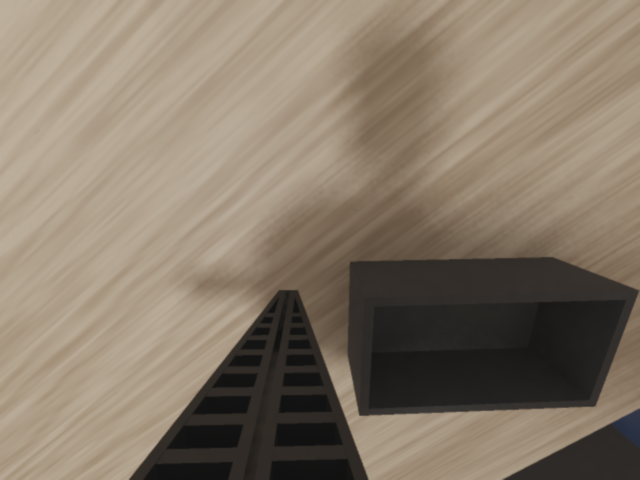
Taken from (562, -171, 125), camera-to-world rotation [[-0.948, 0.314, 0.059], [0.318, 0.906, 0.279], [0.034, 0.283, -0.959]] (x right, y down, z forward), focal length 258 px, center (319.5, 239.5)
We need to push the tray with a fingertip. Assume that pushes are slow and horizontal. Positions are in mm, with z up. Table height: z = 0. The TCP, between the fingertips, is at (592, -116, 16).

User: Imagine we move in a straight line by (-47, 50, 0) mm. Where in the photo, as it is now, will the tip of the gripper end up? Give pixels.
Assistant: (409, 356)

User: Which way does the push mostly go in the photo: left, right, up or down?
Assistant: right

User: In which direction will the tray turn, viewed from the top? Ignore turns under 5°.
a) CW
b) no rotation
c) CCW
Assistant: c
